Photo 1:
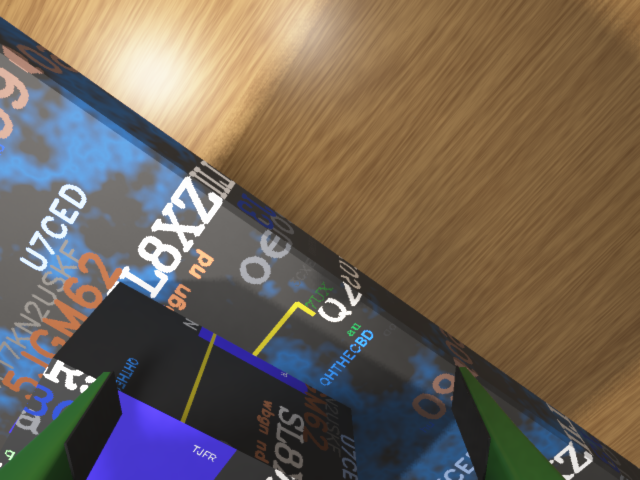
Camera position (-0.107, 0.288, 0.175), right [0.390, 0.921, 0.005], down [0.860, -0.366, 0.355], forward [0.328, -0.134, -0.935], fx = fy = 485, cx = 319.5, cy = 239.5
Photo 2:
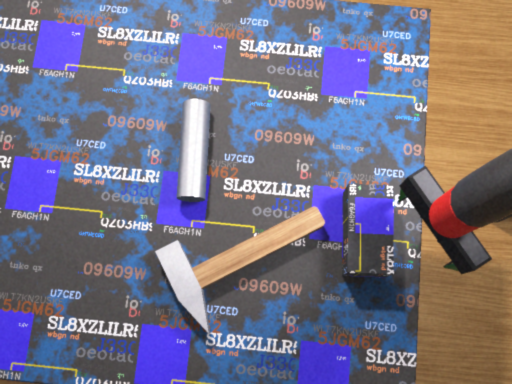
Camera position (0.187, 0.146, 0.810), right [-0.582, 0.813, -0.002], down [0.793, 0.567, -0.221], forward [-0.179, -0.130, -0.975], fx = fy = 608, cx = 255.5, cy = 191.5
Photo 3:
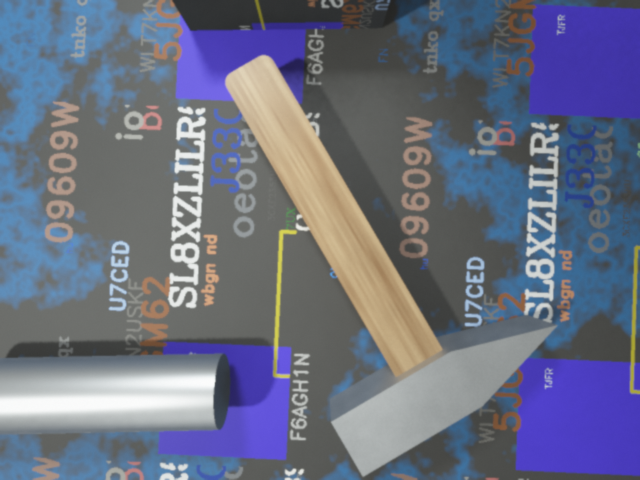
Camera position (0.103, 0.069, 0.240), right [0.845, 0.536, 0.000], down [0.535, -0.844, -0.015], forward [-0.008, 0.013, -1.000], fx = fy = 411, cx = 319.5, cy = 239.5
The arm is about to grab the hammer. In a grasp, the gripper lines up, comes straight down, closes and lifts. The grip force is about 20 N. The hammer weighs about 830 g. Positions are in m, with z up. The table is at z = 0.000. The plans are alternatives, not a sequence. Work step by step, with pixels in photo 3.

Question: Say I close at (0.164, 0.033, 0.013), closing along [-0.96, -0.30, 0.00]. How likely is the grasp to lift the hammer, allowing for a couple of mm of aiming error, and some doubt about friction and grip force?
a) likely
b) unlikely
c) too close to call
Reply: Open fingertips: (297, 338) and (460, 383)
Their height above the table: 0.013 m
Way in: a finger hits the hammer at (476, 381).
Answer: b

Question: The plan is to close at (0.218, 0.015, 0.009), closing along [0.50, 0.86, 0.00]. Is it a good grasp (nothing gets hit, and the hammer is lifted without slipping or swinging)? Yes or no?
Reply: Open fingertips: (369, 477) and (516, 399)
Their height above the table: 0.009 m
Way in: clear.
Between the pads: nothing. They close 0.007 m to the side of it.
Answer: No
